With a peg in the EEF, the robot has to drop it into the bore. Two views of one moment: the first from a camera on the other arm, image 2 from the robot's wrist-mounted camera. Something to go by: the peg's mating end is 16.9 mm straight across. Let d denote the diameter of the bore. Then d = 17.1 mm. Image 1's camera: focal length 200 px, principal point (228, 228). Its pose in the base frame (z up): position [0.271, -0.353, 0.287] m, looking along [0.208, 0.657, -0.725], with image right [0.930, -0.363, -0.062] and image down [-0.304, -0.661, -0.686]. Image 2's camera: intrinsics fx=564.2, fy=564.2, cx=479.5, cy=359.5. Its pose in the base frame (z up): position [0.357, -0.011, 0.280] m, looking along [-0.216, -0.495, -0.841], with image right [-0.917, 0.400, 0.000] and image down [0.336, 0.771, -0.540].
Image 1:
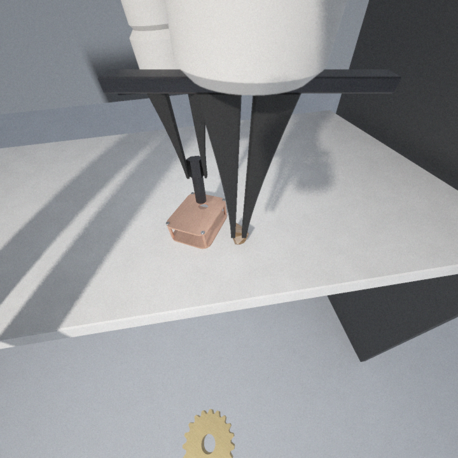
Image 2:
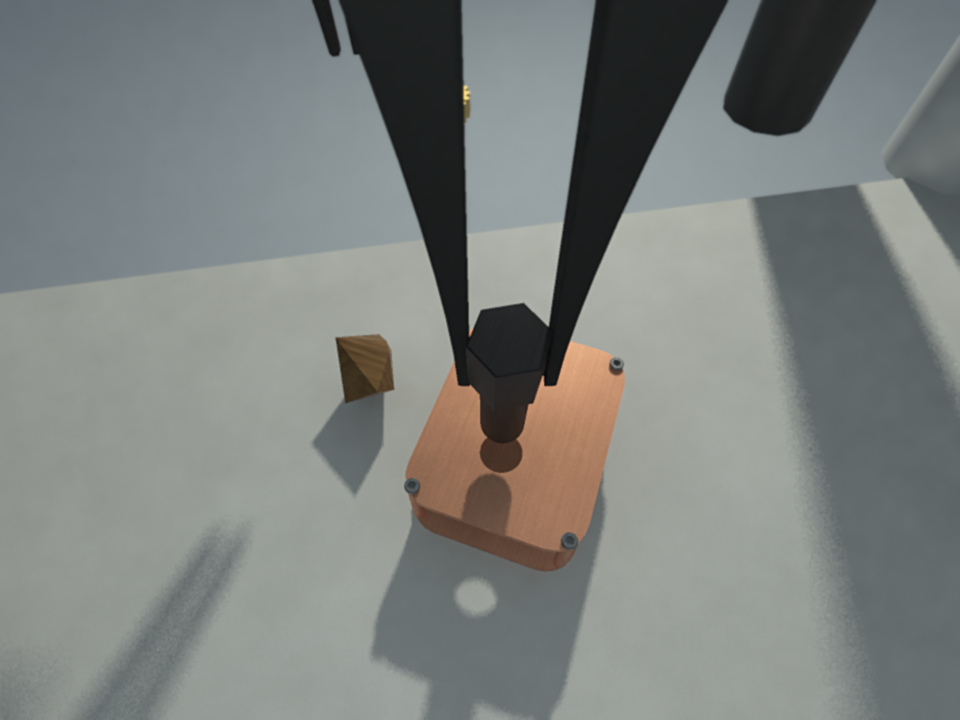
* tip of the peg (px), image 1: (201, 201)
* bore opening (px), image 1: (203, 205)
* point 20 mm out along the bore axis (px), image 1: (201, 196)
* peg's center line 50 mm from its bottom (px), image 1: (196, 172)
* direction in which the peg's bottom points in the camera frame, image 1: [0.05, 0.77, 0.63]
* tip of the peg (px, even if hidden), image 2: (502, 423)
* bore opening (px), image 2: (501, 452)
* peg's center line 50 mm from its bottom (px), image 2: (507, 369)
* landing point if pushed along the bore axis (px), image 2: (501, 438)
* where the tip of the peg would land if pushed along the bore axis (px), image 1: (202, 208)
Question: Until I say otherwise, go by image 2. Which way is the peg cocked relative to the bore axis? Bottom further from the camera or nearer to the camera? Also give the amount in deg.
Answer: further, 7 degrees
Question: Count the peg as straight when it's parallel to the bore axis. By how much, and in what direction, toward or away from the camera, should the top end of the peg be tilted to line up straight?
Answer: 7° away from the camera
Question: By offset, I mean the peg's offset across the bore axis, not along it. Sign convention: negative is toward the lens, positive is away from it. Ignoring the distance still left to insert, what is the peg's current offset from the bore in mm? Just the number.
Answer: 6.0
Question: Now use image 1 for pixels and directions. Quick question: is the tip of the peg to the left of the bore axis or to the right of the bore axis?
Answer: left
